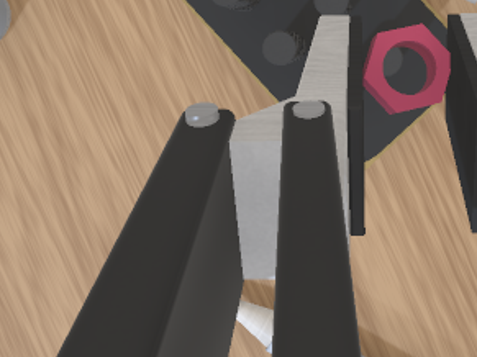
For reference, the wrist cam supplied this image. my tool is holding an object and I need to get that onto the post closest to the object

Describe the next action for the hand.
Tilt the object's back end 7 degrees left and 8 degrees down in the image, pivoting on its leading end. Shift the object 2.0 mm left and 1.7 mm up in the image. Then slide it straight on.
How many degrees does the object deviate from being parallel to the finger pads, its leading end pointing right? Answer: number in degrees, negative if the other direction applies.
-7
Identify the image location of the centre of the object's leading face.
(402,72)
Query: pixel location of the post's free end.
(385,58)
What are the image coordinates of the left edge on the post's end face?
(368,58)
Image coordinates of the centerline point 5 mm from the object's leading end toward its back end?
(406,69)
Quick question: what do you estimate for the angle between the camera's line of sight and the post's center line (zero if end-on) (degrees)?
2 degrees
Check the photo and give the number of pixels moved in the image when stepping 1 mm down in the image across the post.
3.6
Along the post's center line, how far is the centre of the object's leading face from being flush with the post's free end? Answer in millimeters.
Can't tell exactly from nearly end-on: probably 35 to 56 mm. A side view would help.
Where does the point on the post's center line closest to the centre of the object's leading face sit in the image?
(392,64)
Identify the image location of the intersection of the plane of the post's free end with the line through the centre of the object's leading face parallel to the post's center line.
(392,64)
